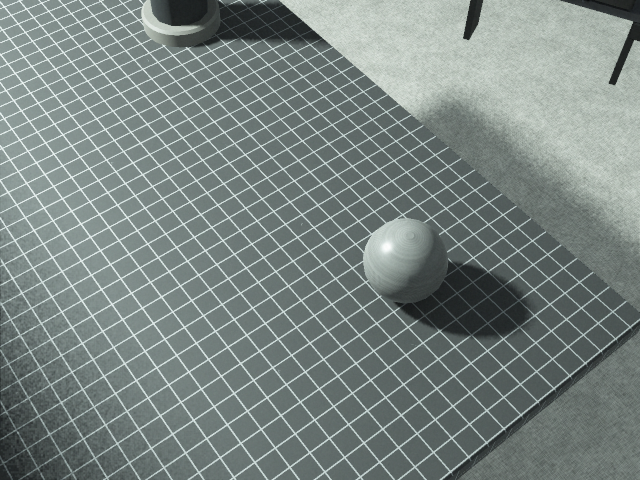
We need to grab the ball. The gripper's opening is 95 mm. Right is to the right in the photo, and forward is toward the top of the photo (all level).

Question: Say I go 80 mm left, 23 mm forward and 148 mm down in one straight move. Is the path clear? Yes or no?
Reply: Yes
